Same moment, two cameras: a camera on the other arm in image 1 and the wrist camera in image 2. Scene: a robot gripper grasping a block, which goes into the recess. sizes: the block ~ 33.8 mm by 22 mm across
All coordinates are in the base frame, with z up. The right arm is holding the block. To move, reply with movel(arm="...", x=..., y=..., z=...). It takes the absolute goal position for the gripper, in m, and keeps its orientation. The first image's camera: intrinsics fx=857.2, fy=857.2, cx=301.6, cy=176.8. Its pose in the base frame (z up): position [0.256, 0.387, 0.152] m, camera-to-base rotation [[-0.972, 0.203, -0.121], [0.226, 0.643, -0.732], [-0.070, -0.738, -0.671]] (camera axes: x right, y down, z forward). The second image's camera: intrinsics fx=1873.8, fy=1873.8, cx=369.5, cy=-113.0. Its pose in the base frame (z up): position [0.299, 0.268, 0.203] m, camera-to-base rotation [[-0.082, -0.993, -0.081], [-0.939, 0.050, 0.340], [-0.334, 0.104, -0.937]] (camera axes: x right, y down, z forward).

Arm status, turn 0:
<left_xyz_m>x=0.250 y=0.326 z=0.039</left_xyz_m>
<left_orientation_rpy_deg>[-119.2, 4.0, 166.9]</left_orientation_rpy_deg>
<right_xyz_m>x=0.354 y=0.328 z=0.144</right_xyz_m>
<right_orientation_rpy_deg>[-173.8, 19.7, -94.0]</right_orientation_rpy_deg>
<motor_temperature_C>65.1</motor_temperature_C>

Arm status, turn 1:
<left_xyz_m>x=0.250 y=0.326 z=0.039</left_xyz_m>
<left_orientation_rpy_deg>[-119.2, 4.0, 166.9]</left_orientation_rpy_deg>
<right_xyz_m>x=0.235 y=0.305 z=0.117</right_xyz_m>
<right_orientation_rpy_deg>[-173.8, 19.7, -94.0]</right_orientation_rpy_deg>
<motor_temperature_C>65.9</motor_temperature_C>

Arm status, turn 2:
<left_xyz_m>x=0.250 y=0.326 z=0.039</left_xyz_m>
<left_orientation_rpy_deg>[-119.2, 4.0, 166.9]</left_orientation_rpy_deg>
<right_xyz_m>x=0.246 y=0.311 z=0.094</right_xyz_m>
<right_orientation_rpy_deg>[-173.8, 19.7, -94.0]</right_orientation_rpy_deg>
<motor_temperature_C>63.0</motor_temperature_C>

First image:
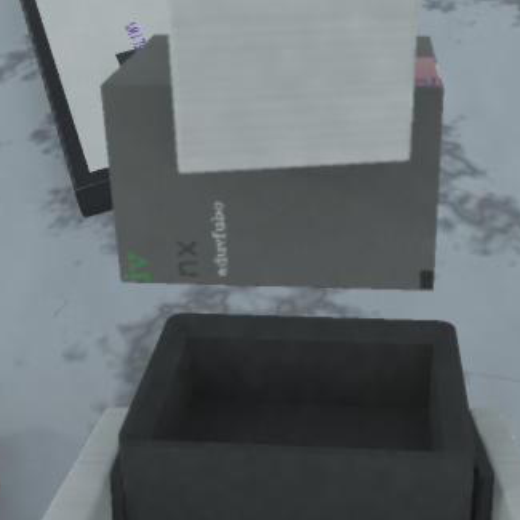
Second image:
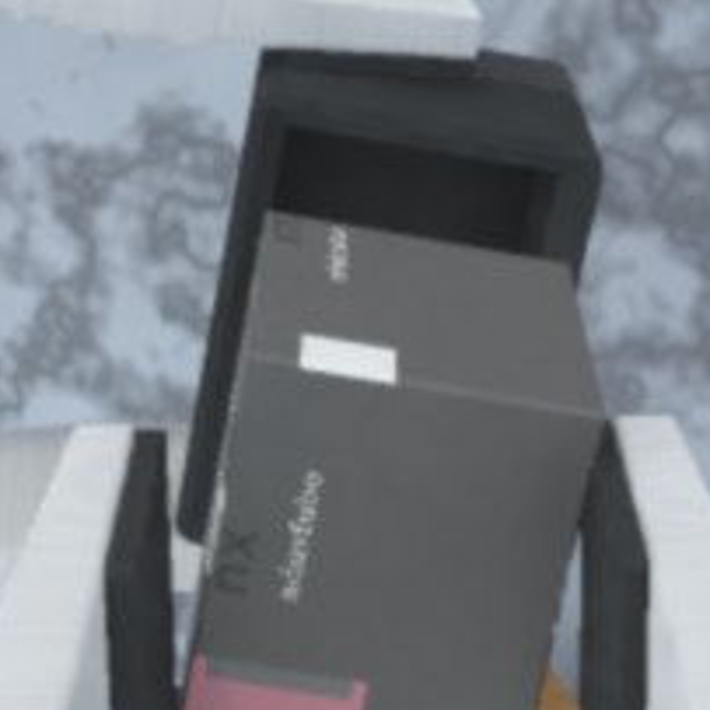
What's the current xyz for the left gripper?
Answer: x=0.250 y=0.326 z=0.039

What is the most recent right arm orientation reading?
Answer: [-173.8, 19.7, -94.0]

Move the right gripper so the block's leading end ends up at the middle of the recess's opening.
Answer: movel(arm="right", x=0.247, y=0.317, z=0.075)
